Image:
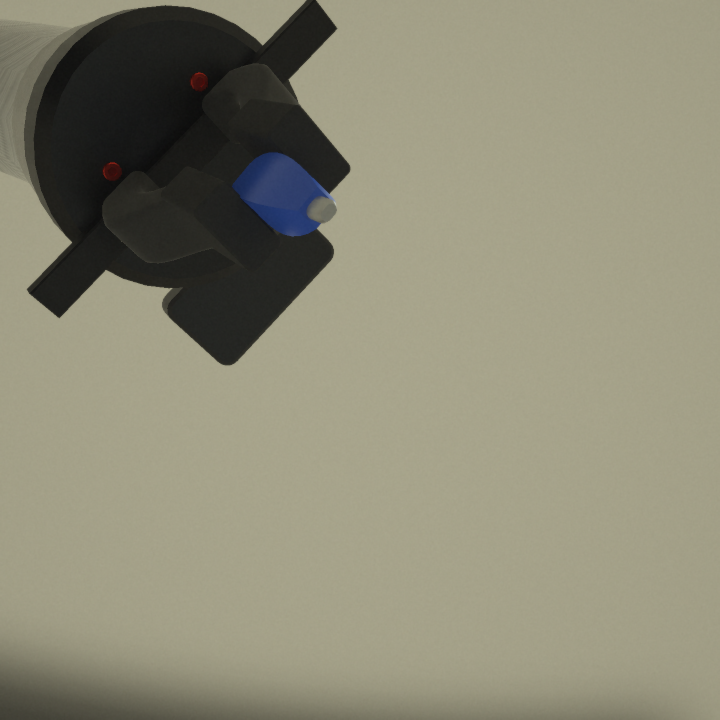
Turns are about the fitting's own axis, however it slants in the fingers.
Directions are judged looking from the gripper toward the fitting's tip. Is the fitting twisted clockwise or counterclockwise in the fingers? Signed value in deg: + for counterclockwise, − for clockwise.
-4

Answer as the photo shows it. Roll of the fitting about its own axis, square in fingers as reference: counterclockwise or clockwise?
counterclockwise
